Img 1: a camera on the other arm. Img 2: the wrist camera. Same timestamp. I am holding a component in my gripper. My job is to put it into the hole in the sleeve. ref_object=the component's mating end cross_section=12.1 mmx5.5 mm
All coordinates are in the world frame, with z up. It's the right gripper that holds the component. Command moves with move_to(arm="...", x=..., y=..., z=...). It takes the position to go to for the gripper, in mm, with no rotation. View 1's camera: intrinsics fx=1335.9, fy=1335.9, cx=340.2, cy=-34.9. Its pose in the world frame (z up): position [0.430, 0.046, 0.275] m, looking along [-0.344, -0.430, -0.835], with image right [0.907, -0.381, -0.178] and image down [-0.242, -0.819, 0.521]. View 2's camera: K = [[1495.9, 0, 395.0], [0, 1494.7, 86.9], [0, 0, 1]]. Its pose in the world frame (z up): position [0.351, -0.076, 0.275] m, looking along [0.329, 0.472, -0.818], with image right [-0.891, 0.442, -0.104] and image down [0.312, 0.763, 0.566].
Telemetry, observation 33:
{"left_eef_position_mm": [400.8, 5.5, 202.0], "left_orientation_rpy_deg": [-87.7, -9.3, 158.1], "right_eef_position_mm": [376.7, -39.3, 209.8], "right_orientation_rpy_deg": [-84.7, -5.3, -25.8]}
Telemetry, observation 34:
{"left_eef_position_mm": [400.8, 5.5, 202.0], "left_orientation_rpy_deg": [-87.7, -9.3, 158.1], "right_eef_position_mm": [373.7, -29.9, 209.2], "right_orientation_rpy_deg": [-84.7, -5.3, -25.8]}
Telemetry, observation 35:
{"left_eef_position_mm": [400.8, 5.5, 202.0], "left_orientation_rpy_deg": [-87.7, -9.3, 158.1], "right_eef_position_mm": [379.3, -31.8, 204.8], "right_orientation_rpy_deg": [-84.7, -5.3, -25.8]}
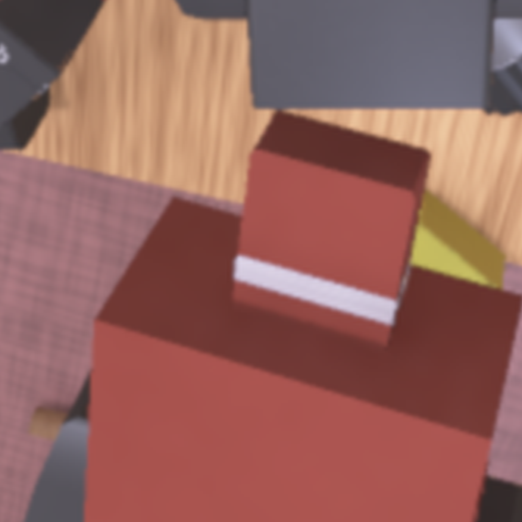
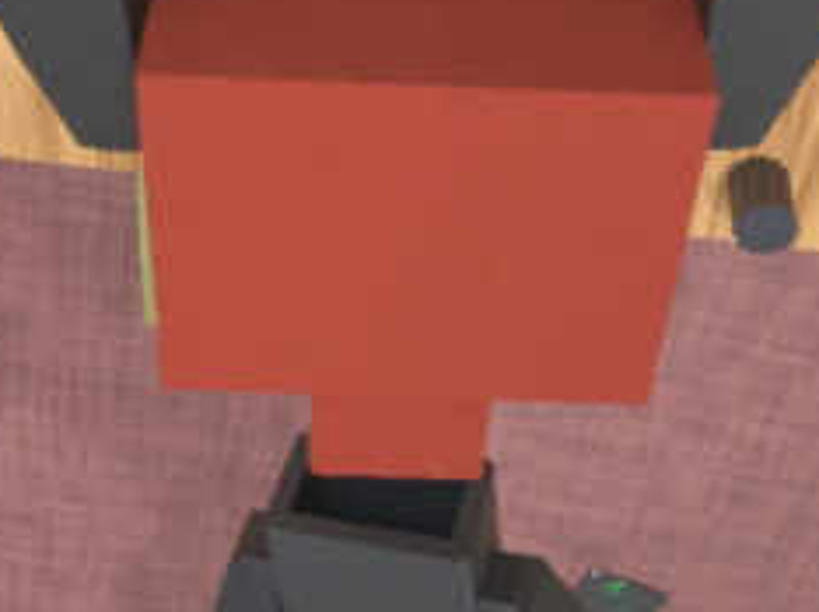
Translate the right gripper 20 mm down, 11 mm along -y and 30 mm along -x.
move_to(arm="right", x=349.3, y=-42.8, z=184.8)

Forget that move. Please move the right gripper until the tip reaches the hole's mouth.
move_to(arm="right", x=383.4, y=-26.6, z=203.7)
